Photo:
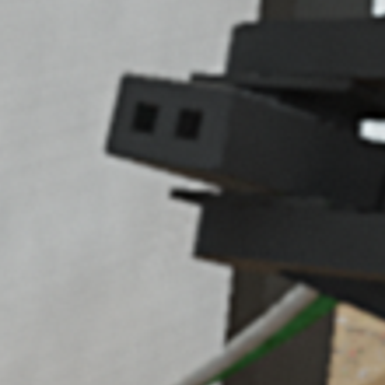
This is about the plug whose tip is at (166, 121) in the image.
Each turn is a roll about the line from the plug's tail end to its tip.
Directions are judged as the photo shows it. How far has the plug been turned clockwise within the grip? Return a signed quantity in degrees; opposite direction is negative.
5

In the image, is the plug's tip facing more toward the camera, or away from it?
Toward
